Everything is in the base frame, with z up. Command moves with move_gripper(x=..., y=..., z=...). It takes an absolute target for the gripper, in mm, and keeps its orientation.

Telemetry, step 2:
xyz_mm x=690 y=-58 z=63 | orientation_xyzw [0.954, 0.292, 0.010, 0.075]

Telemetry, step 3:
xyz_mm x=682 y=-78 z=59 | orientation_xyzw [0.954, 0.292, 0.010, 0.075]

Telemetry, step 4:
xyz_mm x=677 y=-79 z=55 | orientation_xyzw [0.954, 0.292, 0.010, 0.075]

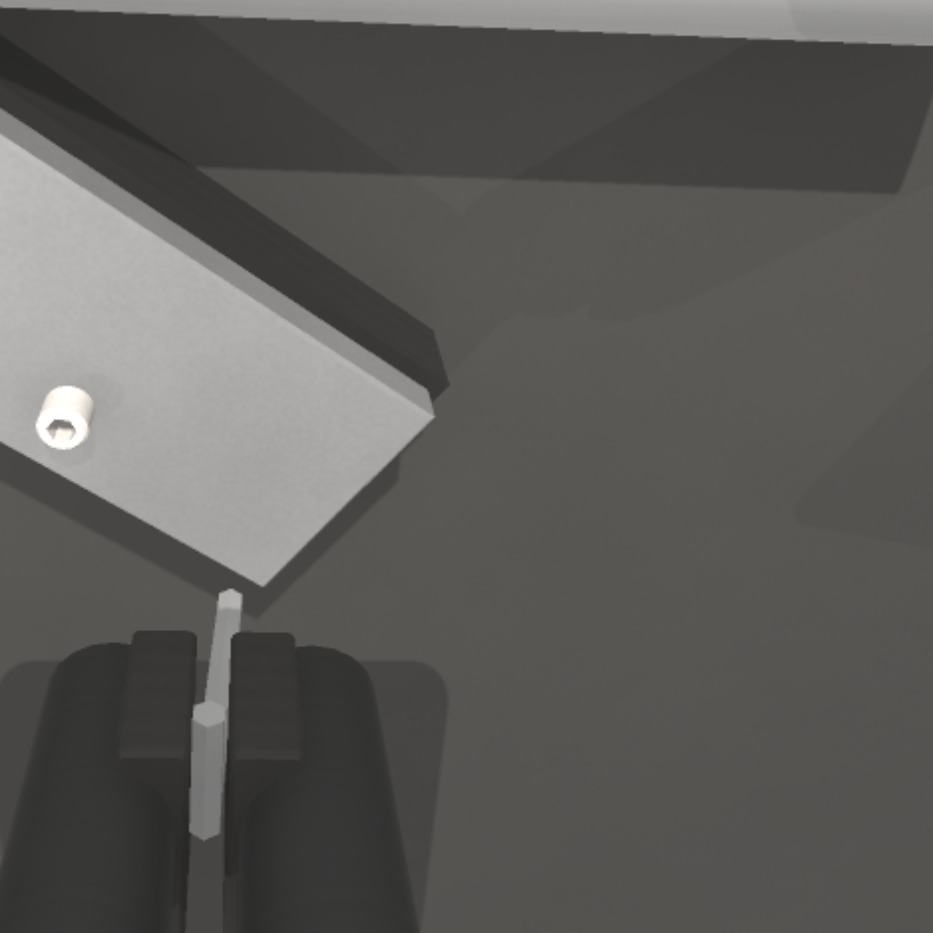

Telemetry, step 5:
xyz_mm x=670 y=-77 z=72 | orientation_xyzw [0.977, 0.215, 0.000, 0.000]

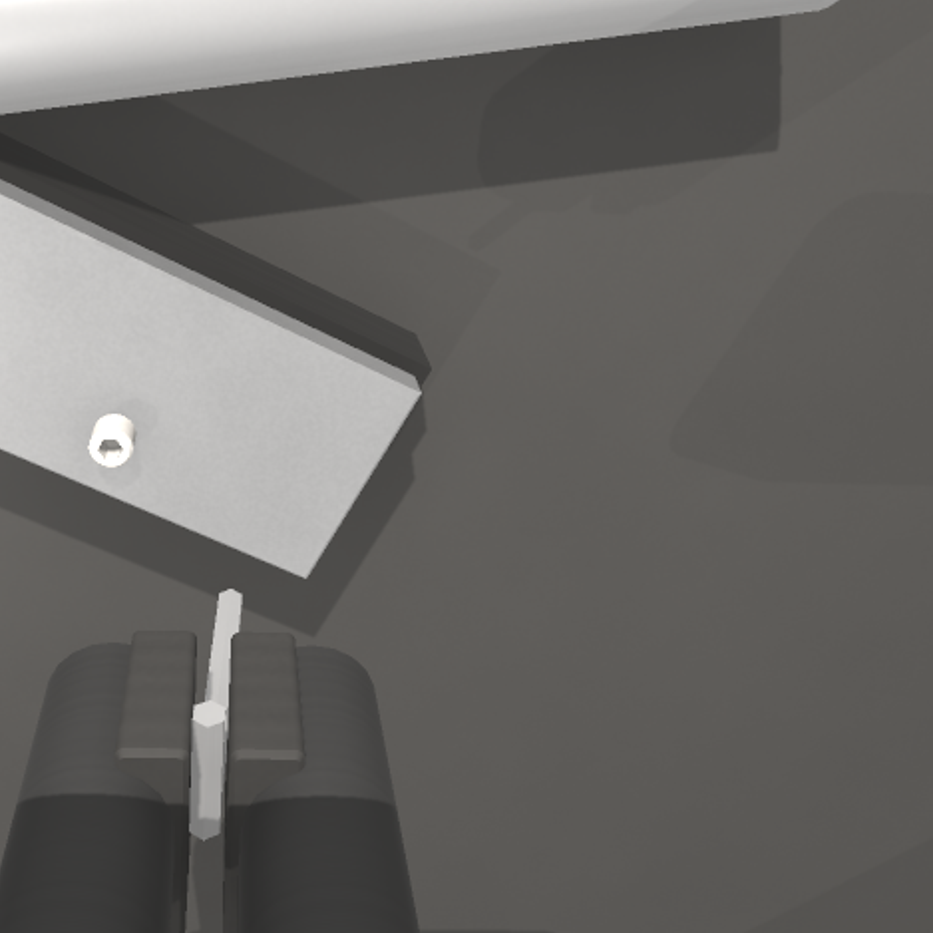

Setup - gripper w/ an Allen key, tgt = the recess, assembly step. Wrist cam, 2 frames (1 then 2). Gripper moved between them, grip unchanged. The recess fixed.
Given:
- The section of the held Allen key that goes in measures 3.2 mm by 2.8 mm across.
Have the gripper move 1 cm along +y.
move_gripper(x=670, y=-67, z=72)

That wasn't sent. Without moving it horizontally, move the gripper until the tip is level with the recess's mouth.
move_gripper(x=670, y=-77, z=48)
